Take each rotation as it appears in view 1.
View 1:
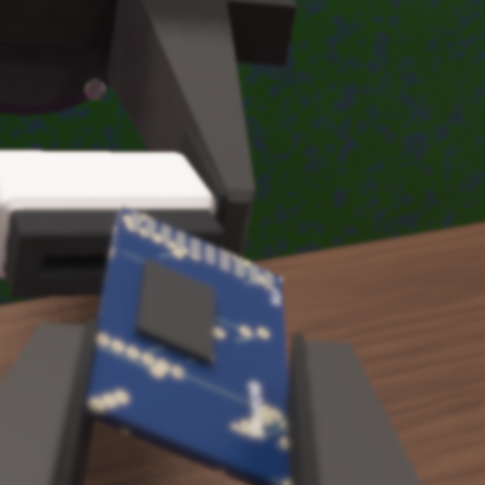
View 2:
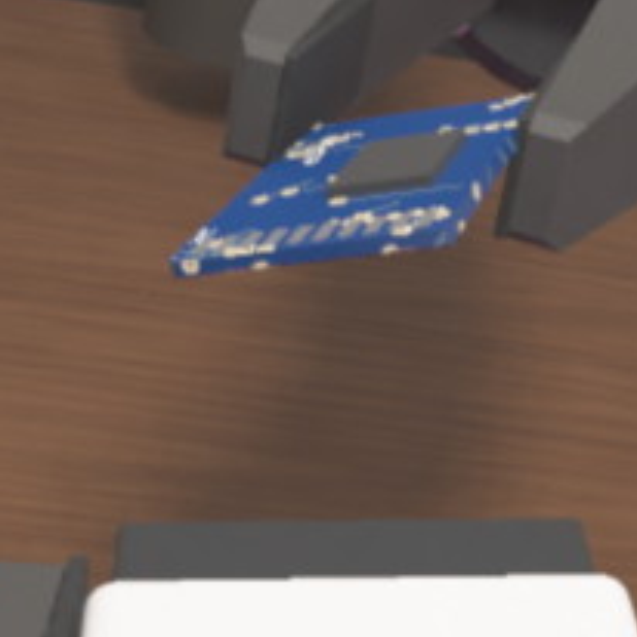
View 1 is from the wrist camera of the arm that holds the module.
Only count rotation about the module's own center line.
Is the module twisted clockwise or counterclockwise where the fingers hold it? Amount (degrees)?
Clockwise, 24°
